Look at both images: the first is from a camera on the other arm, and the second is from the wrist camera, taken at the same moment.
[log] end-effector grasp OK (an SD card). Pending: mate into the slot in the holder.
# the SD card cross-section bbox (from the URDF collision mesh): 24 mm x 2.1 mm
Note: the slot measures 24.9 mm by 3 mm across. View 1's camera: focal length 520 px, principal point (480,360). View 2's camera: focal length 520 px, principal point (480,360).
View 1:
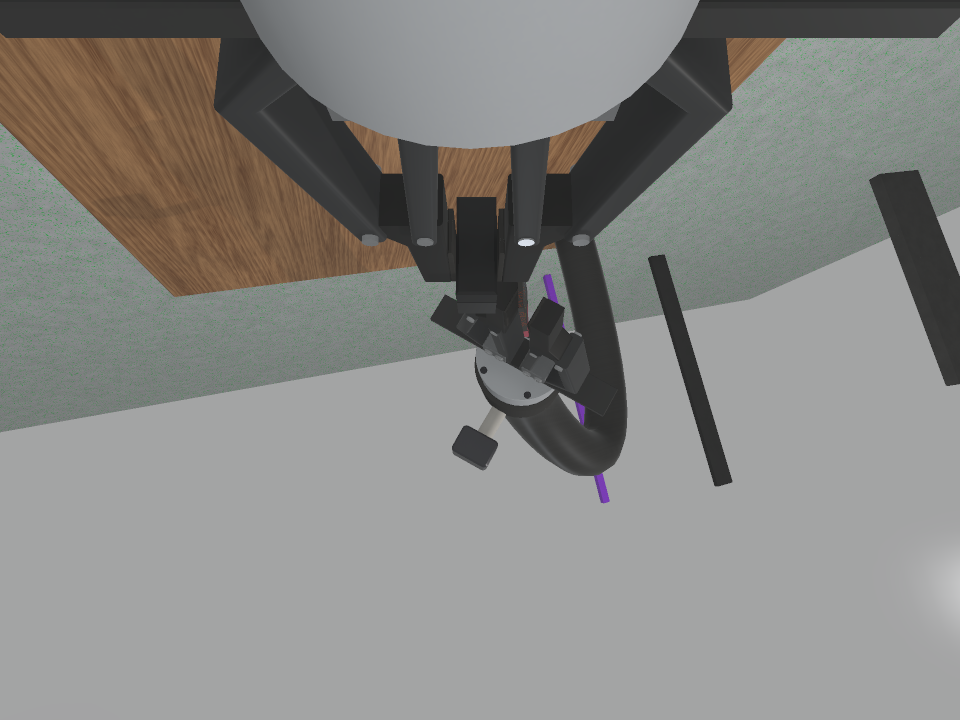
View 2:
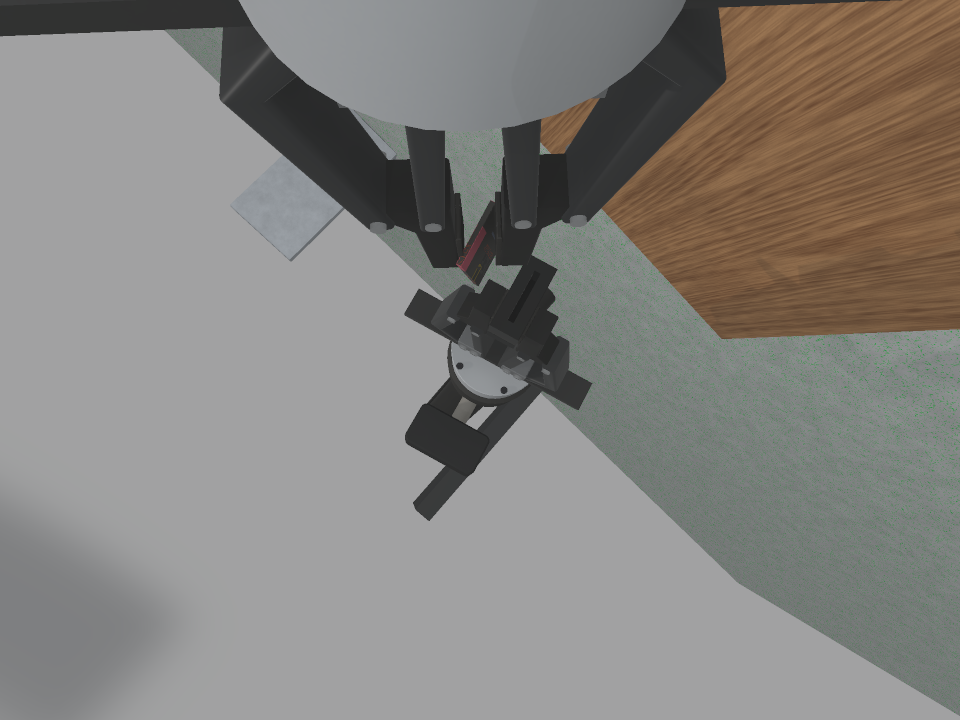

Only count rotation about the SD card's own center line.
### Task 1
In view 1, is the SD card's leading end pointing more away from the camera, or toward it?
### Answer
toward
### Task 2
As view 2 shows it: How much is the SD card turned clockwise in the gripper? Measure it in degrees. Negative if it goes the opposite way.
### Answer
31
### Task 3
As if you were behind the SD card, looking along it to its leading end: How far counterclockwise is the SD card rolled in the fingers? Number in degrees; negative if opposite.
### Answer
-31
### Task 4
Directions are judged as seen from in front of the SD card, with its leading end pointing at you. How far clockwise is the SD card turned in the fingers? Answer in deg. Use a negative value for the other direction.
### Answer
-31
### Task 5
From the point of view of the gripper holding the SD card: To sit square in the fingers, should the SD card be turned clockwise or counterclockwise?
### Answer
counterclockwise
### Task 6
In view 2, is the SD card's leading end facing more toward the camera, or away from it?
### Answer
away
